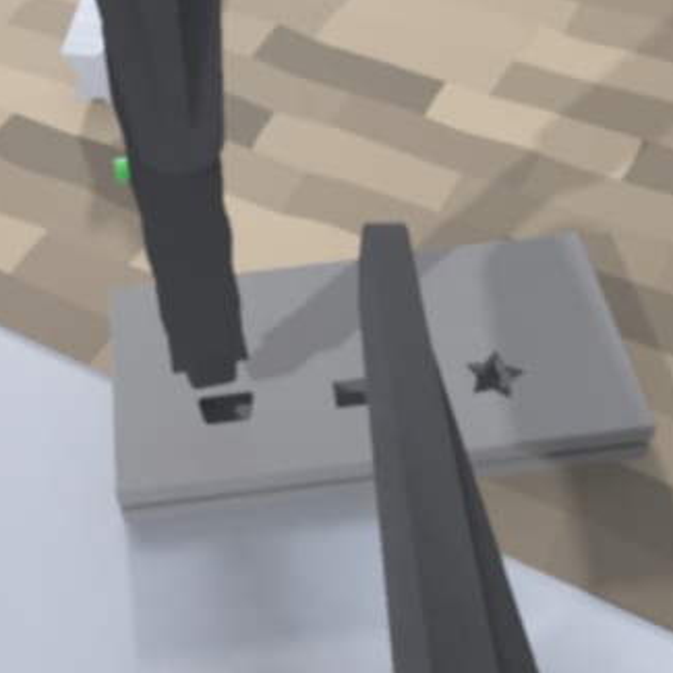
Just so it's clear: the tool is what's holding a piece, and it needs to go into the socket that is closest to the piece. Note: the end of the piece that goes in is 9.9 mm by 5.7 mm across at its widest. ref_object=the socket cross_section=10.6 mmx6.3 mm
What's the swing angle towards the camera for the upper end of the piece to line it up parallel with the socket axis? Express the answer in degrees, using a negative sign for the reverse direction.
1

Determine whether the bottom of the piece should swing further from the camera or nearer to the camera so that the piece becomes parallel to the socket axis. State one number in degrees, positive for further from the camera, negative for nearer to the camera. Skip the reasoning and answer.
1

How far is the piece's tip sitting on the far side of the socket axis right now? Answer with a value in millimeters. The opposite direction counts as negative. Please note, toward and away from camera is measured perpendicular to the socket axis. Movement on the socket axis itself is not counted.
0.5

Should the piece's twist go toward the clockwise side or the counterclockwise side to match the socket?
clockwise

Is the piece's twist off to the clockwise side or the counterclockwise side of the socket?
counterclockwise
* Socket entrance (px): (226, 408)
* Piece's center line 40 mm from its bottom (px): (184, 219)
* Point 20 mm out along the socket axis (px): (217, 344)
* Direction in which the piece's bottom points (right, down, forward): [0.08, 0.66, 0.75]
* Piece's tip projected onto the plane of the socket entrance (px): (217, 407)
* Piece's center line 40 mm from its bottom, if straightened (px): (189, 223)
